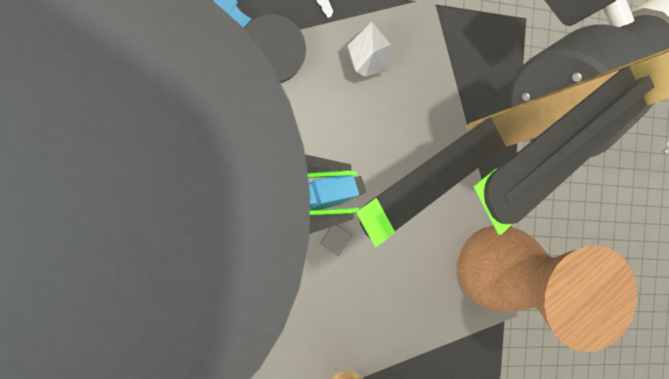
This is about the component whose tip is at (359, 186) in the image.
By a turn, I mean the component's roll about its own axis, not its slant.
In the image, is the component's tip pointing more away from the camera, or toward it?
away
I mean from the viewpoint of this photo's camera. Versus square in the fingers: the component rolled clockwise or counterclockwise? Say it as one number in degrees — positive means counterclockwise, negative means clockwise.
14.1
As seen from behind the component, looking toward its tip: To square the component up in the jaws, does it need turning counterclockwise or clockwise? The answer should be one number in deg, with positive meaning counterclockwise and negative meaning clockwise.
-14.1
